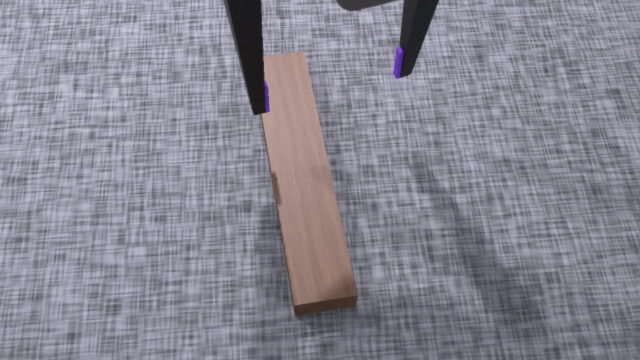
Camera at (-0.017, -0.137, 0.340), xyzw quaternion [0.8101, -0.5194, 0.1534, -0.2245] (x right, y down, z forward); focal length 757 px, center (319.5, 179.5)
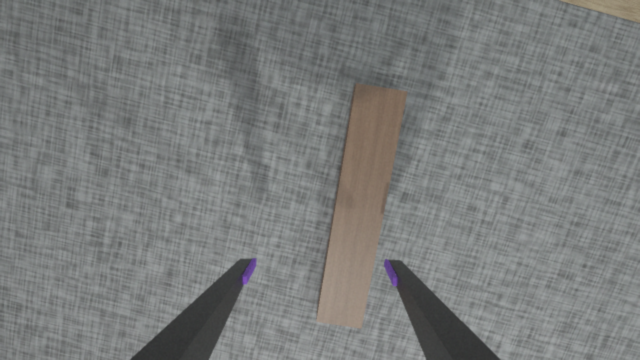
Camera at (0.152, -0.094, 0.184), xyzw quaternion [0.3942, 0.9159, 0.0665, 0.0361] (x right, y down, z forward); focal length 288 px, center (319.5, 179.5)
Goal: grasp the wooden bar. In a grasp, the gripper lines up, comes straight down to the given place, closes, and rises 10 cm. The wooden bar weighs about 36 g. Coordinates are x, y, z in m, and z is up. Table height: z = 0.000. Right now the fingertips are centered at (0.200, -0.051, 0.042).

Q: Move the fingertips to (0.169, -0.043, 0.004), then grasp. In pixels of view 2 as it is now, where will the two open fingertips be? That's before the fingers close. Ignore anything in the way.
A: (310, 211) and (414, 212)

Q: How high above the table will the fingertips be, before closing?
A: 0.004 m

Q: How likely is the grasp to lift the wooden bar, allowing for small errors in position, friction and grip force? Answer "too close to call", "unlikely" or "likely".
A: likely

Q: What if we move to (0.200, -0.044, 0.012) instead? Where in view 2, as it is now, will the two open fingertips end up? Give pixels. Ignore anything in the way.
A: (275, 247) and (381, 248)

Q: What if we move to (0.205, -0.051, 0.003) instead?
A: (264, 241) and (365, 242)

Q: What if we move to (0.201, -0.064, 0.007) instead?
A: (252, 225) and (356, 226)

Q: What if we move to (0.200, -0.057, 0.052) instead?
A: (242, 260) and (378, 262)

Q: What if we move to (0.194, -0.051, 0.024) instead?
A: (270, 241) and (384, 242)

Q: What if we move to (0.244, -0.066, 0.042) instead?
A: (180, 300) and (303, 301)

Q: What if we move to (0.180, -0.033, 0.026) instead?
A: (309, 245) and (425, 246)

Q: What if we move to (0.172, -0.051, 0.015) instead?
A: (297, 210) and (407, 211)
